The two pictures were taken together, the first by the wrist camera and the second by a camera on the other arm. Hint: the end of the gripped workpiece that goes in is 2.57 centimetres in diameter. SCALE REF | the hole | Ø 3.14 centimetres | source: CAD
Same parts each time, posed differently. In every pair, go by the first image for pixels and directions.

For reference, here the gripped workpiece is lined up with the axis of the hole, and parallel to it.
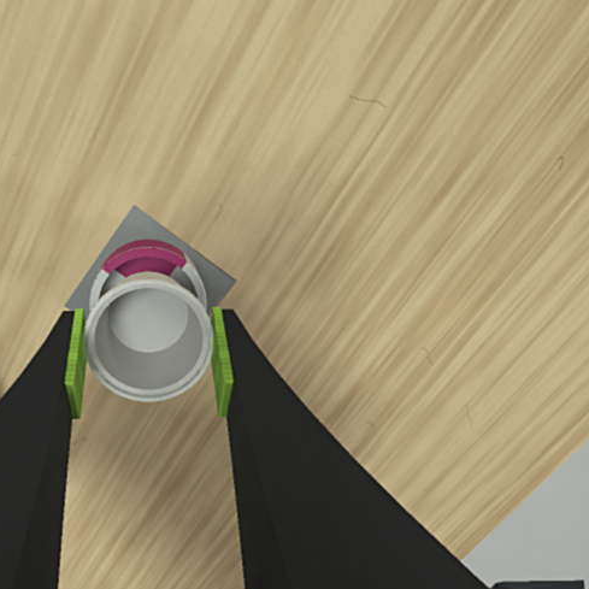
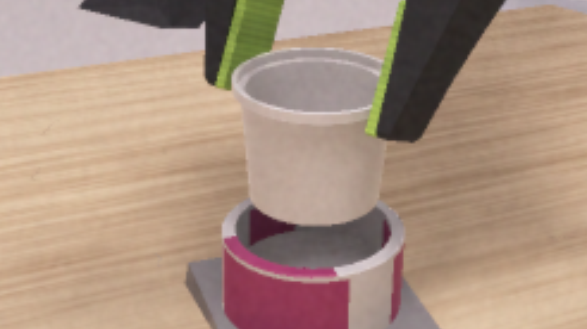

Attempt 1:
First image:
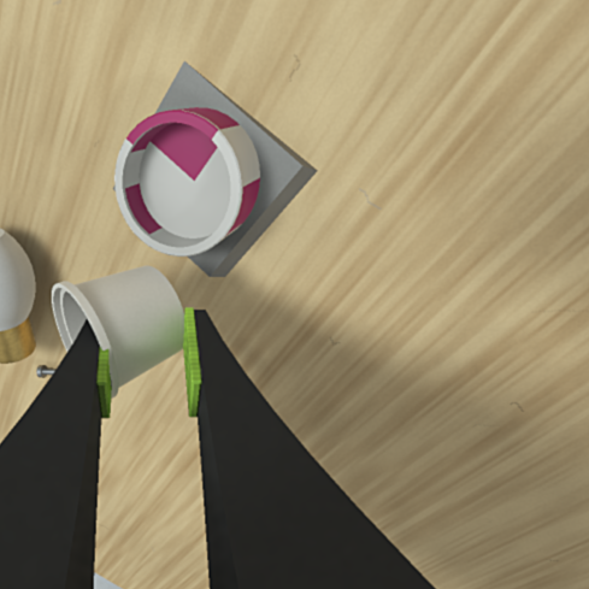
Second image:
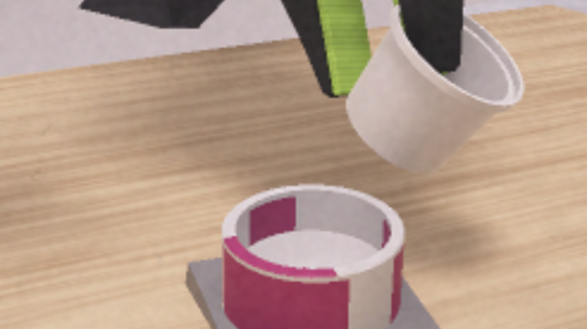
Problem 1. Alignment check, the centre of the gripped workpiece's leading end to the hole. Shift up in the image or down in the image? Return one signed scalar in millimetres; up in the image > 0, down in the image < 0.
+30.7

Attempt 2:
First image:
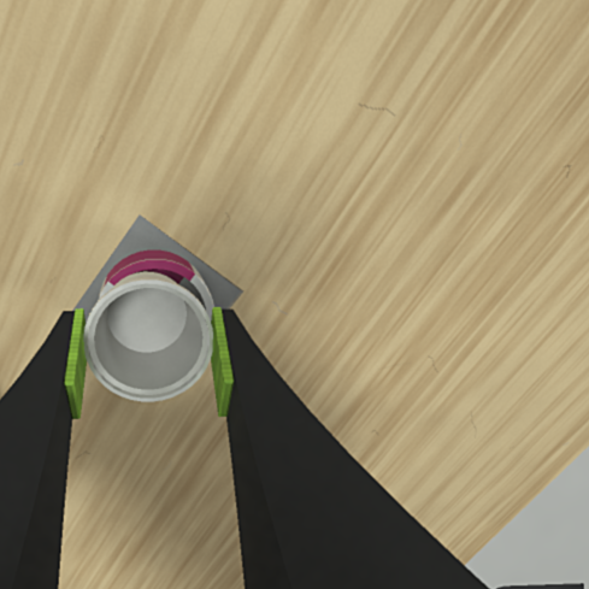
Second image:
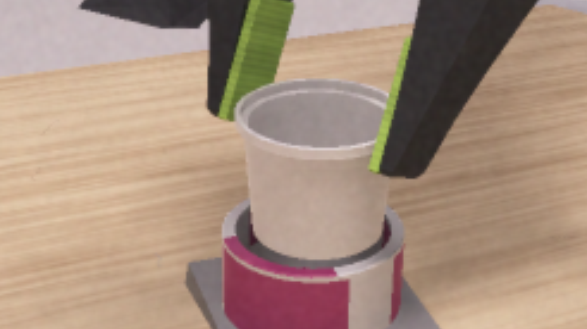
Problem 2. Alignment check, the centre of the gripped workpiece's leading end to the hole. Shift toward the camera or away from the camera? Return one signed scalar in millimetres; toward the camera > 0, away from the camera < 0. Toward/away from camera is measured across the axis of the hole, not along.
-2.8

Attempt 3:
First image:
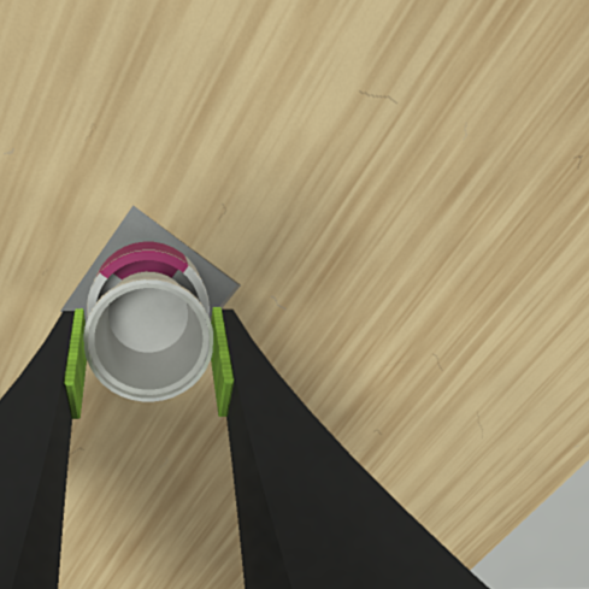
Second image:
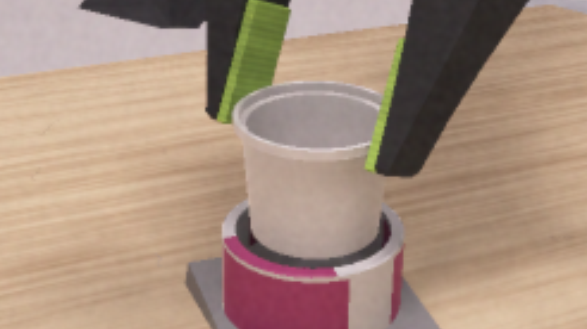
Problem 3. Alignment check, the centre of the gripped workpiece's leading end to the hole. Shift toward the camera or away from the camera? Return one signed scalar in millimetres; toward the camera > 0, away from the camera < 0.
+0.4

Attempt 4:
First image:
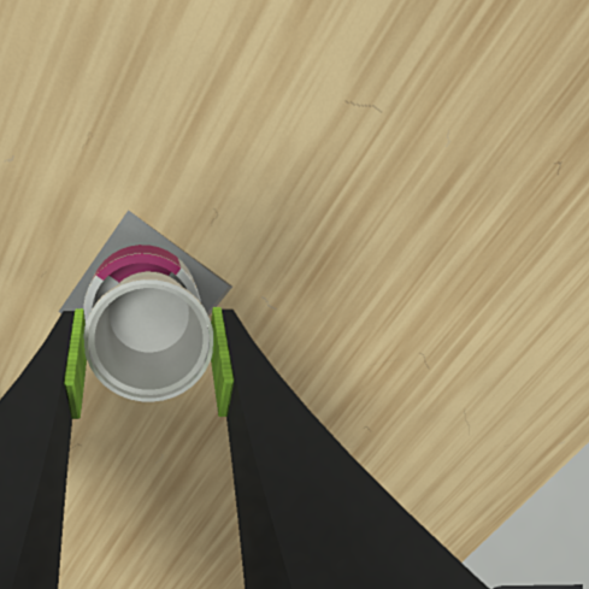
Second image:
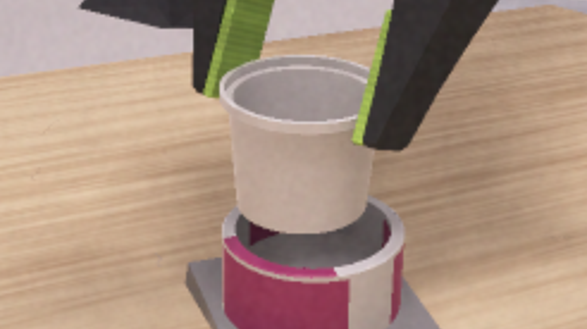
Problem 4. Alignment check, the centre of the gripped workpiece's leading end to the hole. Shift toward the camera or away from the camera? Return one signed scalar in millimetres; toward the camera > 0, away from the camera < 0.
-1.5
